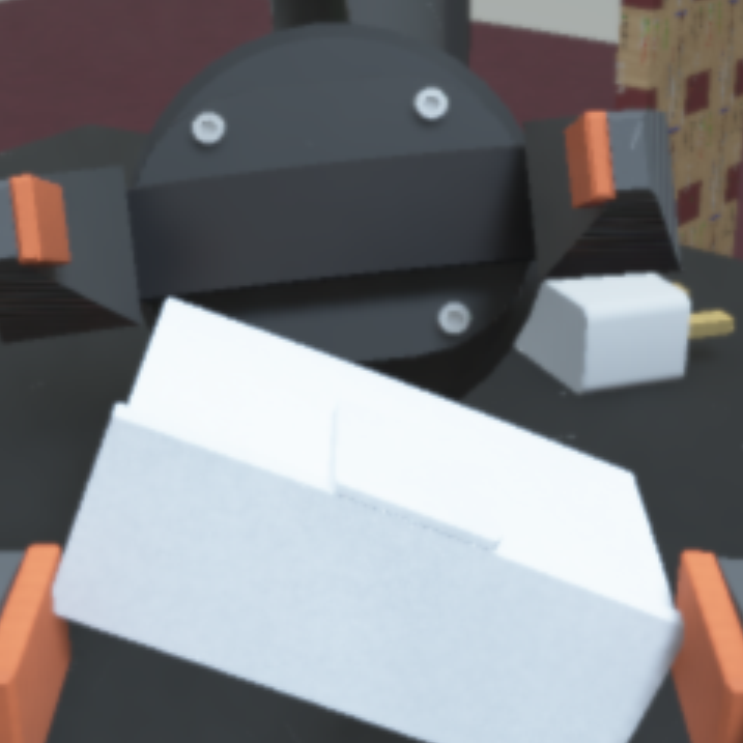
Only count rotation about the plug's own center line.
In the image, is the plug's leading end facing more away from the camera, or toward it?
away

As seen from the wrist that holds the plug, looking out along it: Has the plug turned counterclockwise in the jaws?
no

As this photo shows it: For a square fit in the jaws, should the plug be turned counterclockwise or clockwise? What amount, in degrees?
counterclockwise, 22°
